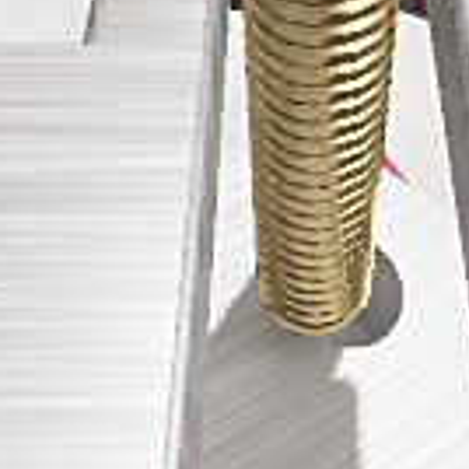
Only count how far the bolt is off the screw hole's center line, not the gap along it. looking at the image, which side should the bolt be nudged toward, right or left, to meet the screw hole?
right

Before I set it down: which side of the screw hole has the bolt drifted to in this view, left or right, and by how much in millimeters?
Left, 5.7 millimeters

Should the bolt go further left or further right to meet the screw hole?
right

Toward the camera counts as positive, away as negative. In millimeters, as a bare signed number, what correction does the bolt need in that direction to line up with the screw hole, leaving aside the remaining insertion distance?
-1.5

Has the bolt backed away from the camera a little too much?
No

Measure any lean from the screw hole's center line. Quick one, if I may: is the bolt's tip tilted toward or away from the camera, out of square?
Away

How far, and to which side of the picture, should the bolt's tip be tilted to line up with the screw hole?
5° to the left
